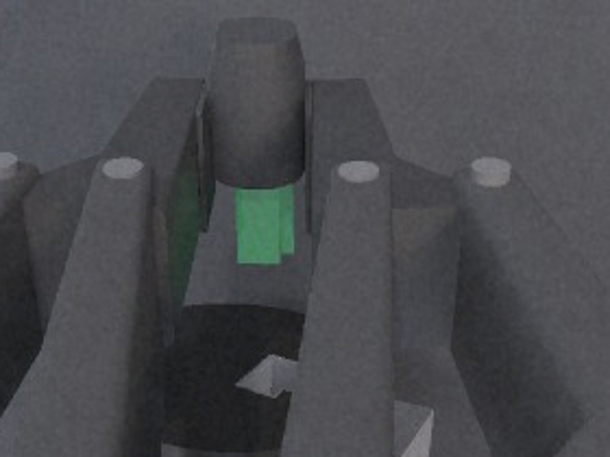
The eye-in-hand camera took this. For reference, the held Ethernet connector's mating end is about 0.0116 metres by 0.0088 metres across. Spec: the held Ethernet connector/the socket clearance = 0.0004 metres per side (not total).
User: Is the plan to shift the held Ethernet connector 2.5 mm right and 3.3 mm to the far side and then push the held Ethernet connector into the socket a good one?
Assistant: Not yet. Tilt the held Ethernet connector's back end 7.9 deg to the far side, pivoting on its tip. Twist it 27.1 deg clockwise, as seen from its back end. Then make that move, and slide it straight in.
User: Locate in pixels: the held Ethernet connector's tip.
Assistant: [260, 246]
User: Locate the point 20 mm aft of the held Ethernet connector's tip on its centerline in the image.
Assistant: [258, 137]
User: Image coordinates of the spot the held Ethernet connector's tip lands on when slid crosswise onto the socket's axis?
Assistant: [275, 239]
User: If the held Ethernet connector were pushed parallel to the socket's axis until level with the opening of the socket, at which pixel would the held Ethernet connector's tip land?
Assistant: [258, 384]
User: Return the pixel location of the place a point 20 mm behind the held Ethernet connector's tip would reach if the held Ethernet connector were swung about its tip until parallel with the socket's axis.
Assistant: [262, 131]
